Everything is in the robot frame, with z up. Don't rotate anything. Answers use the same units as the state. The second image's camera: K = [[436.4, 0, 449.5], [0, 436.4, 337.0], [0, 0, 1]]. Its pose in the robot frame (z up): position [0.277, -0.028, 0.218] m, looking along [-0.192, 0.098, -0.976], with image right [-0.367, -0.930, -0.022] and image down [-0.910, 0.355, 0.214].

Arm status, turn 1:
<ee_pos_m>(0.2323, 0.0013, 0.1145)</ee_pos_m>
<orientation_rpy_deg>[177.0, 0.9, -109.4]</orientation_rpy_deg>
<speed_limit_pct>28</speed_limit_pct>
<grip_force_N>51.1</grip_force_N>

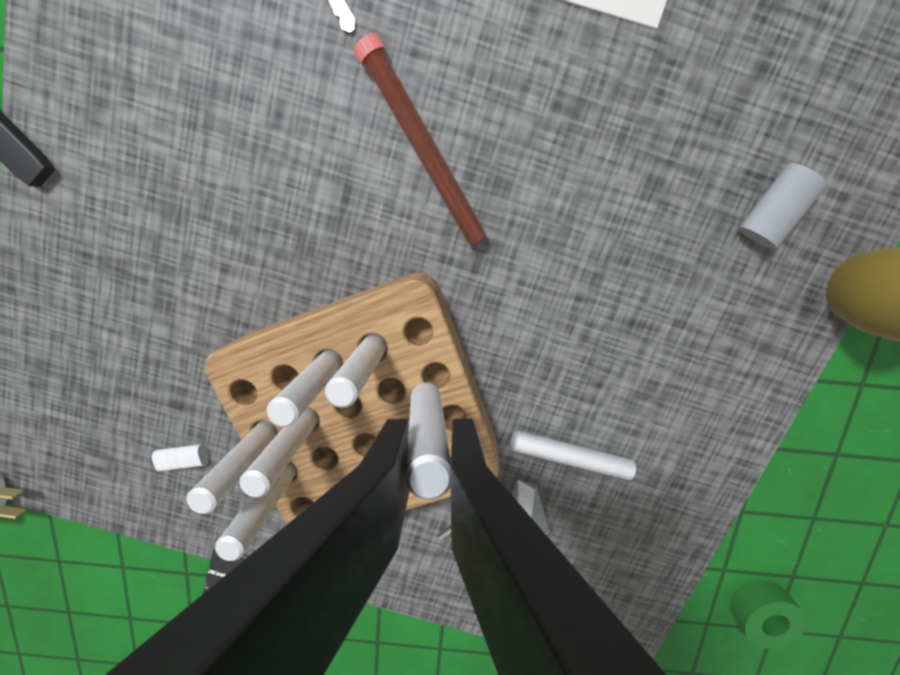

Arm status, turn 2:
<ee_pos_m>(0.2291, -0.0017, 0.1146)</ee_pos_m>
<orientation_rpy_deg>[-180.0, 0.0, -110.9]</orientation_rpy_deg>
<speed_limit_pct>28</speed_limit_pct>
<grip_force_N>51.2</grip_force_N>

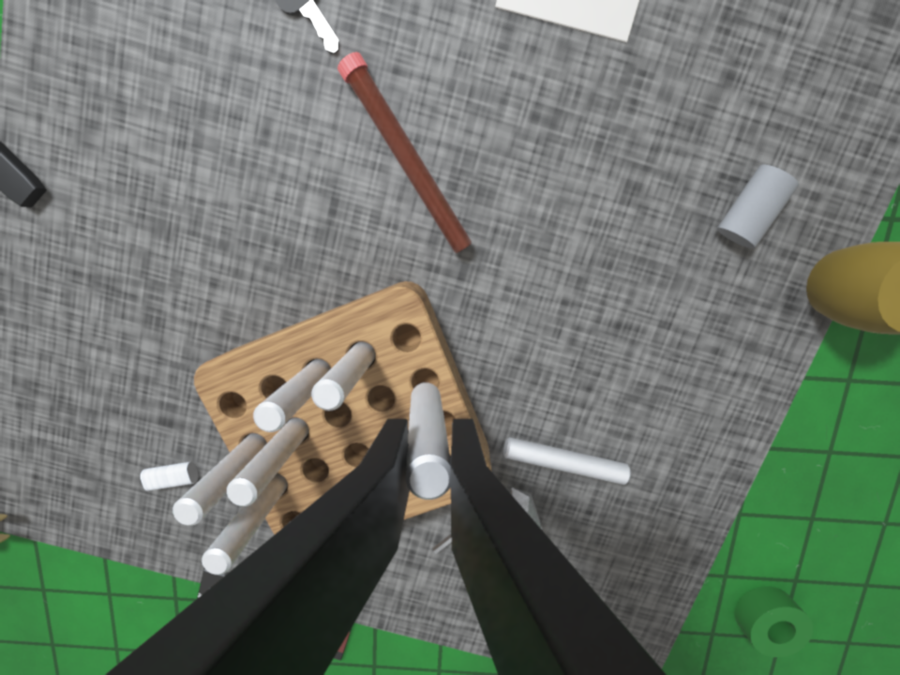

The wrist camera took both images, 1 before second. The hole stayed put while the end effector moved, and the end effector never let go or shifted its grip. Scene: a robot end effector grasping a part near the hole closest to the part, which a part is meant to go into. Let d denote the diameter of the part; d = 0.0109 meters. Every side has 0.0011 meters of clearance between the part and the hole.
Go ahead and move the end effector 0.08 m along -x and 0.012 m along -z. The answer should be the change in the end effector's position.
(-0.0800, 0.0000, -0.0120)
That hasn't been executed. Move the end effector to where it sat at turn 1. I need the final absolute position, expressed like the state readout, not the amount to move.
(0.2323, 0.0013, 0.1145)
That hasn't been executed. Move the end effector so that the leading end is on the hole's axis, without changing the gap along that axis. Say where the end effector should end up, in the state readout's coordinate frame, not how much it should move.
(0.2242, 0.0035, 0.1146)
